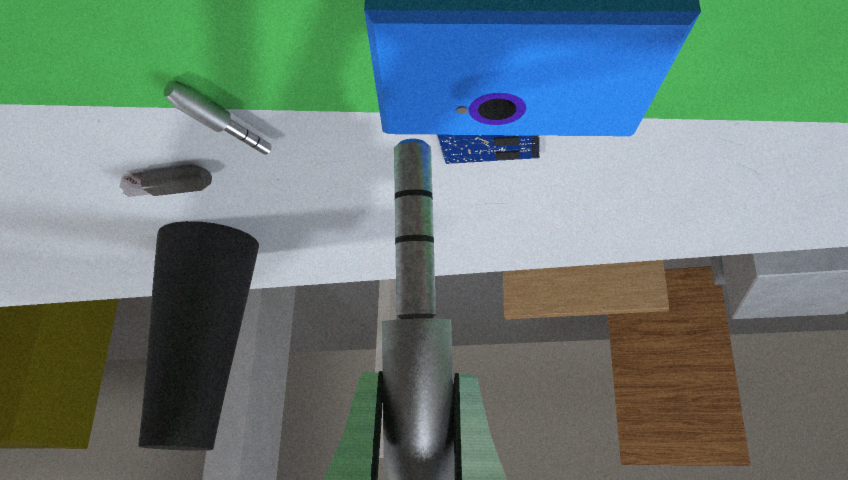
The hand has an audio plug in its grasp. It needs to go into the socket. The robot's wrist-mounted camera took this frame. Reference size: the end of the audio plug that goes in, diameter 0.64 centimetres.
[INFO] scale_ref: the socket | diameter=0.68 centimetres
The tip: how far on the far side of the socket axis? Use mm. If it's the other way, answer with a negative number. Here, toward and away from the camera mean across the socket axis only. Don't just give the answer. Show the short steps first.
Tip at [412, 143], socket at [497, 109]
Gap along the axis ≈ 7.5 mm
Pushed straight in, it lands at [413, 105]
Its miss has a component of 4.6 px to the near side
Scale that way ≈ 3.21 px/mm
Offset = 4.6 / 3.21 = 1.4 mm
Final answer: -1.4

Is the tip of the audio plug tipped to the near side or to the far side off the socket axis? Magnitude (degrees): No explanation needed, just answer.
near side, 11 deg
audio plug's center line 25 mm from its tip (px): [415, 289]
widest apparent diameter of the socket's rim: 39 px
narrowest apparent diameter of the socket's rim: 21 px
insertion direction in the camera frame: [0.02, -0.93, 0.38]
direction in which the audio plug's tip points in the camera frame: [-0.03, -0.98, 0.20]
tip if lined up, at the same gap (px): [498, 147]
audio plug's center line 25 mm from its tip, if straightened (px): [407, 283]
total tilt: 11 deg
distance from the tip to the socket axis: 14.7 mm
